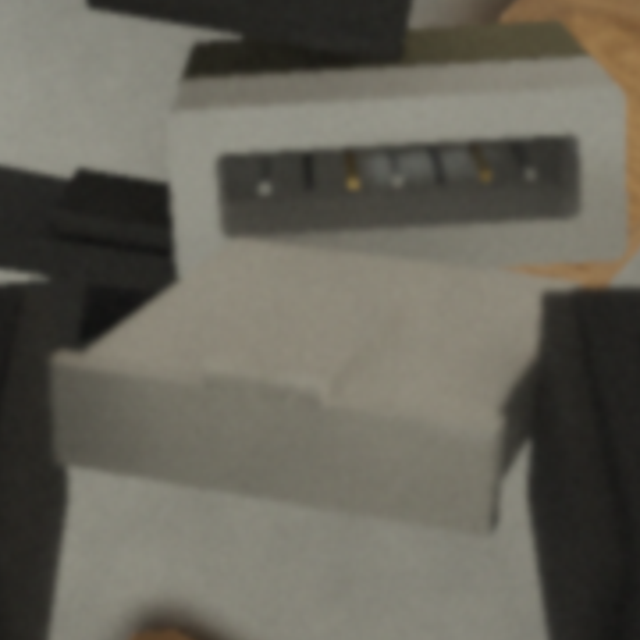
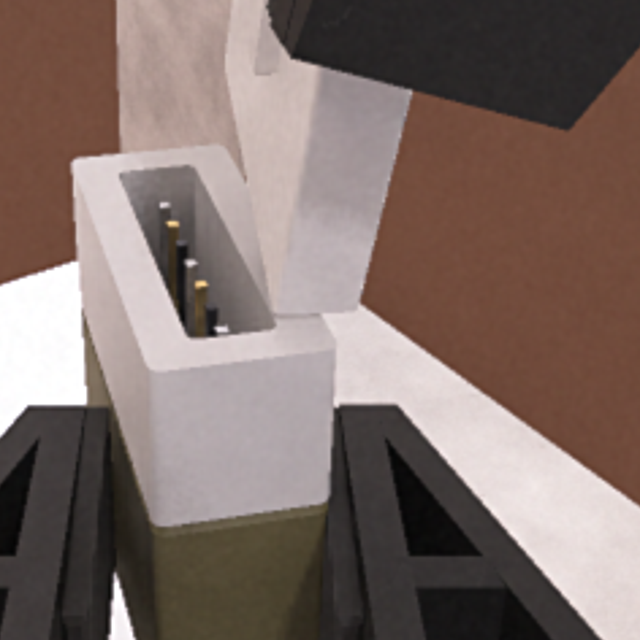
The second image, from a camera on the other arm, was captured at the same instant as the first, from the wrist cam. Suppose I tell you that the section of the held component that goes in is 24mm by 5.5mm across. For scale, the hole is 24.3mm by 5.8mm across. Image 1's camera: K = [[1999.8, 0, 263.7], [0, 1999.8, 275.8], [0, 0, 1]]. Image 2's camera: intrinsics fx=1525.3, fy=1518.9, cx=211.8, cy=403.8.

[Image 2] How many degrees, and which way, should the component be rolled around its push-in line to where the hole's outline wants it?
5° counterclockwise.

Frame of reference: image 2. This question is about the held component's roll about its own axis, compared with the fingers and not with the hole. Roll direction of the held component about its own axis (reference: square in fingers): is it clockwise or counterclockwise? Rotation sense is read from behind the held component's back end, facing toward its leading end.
clockwise

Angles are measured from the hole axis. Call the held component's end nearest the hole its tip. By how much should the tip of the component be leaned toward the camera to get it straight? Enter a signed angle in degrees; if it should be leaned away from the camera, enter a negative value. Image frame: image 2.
18°

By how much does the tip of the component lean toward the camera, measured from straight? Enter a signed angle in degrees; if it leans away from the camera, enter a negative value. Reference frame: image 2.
-18°

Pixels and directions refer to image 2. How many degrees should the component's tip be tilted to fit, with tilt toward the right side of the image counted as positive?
5°

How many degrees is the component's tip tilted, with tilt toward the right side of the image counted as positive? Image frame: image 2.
-5°

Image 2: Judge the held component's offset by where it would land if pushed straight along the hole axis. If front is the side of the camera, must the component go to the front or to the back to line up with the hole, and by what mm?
To the front, 1.5 mm.

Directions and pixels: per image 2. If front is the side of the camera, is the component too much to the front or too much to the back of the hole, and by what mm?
Too much to the back, 1.5 mm.

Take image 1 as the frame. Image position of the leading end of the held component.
(402, 297)

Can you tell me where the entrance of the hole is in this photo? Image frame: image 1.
(398, 186)

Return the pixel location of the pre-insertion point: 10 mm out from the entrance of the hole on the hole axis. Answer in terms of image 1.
(406, 222)

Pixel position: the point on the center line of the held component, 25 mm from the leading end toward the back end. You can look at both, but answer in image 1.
(275, 431)

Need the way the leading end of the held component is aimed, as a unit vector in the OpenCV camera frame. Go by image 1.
[0.34, -0.28, 0.90]

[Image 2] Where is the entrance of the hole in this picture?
(191, 243)

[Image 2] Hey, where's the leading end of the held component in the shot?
(286, 181)

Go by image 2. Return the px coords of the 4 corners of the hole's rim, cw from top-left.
(116, 172), (193, 164), (279, 329), (187, 340)

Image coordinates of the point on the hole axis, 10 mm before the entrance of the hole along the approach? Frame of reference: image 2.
(189, 107)

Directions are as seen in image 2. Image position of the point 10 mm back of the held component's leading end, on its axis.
(306, 67)

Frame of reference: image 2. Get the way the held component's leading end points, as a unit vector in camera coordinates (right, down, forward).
[-0.09, 0.60, 0.79]

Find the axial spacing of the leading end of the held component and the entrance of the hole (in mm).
4.0 mm

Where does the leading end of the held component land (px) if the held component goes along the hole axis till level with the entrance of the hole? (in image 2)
(284, 234)

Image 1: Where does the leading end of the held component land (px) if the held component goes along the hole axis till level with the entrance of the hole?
(399, 281)
